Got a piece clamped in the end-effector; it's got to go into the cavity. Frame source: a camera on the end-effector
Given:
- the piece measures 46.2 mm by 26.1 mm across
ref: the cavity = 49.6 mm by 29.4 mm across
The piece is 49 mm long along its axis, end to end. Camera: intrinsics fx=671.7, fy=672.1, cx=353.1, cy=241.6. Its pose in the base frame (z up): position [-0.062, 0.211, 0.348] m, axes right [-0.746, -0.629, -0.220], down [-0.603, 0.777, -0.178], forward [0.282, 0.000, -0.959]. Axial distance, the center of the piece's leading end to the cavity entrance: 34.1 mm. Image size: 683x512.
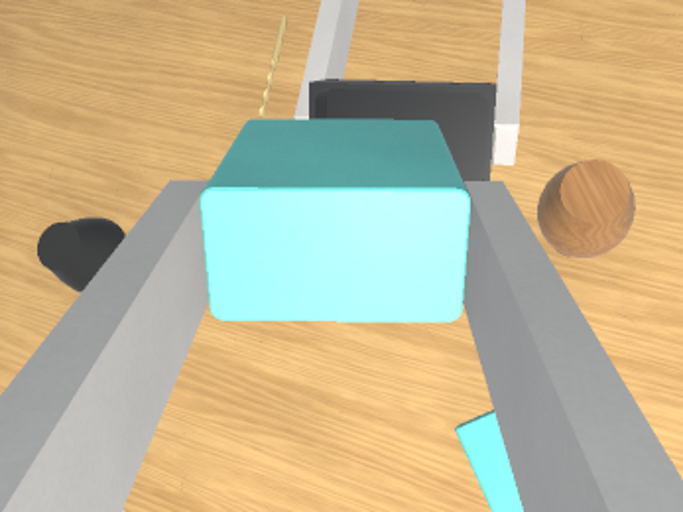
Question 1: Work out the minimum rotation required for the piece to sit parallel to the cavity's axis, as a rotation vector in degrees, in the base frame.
[1, 13, -5]
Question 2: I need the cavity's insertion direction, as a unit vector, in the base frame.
[0.28, -0.34, -0.90]
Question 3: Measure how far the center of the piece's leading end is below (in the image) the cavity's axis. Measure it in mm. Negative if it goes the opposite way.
2.7
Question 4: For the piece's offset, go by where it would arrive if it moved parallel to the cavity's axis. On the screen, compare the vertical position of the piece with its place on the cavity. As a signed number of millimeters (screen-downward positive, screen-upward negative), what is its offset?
+2.7 mm
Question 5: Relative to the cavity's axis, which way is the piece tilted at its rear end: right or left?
right
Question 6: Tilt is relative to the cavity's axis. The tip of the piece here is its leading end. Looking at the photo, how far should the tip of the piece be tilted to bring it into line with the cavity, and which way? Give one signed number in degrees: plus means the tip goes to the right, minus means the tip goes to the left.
11°
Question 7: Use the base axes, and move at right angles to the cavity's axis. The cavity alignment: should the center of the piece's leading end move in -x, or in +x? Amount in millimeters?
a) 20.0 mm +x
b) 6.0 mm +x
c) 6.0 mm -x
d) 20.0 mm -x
c
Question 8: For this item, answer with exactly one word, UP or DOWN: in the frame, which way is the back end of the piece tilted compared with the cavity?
DOWN
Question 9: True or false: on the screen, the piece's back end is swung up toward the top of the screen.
False
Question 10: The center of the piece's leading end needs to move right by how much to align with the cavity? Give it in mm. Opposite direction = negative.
9.0
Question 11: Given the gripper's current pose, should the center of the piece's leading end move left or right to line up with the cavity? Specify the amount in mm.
9.0 mm right
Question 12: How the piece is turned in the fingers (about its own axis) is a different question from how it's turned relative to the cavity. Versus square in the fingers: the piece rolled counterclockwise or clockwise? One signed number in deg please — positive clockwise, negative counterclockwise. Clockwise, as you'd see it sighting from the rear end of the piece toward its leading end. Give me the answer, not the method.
0
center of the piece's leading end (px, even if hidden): x=341, y=172
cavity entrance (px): x=398, y=143
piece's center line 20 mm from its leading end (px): x=339, y=201
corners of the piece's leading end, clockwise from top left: x=244, y=120, x=438, y=121, x=432, y=220, x=251, y=219
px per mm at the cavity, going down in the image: 3.5
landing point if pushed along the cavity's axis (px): x=367, y=151
